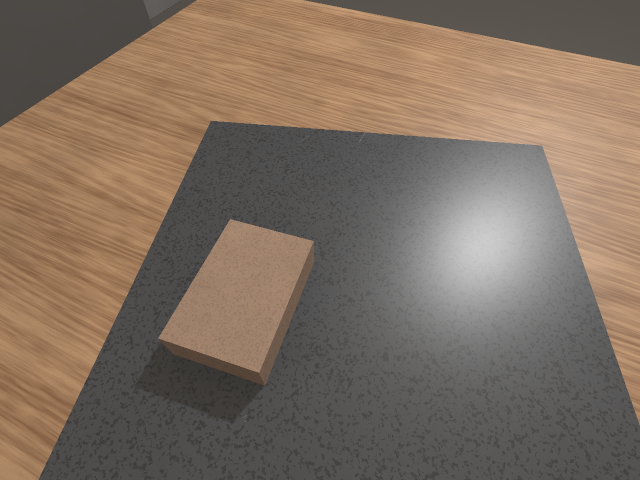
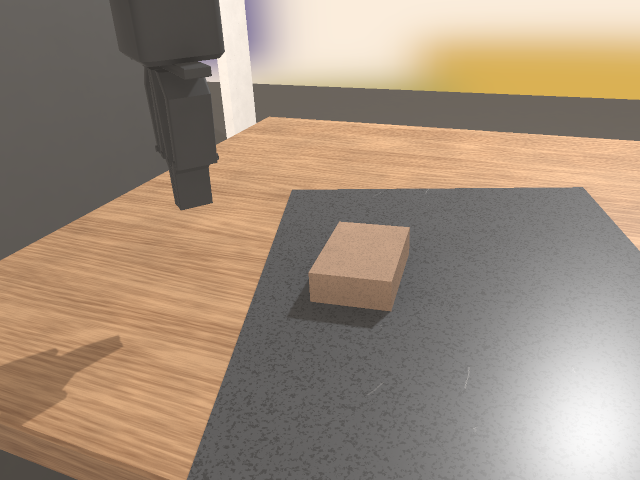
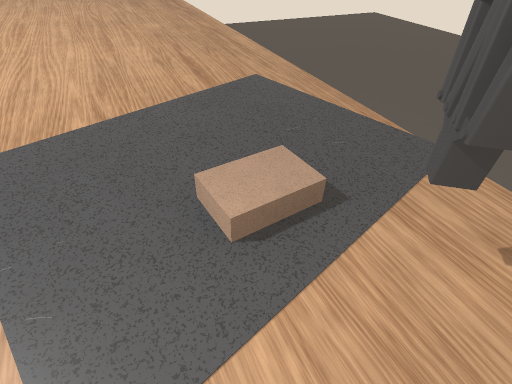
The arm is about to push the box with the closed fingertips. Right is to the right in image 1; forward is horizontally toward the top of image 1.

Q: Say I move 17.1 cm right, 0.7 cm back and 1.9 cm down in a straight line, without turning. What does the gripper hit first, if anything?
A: Nothing
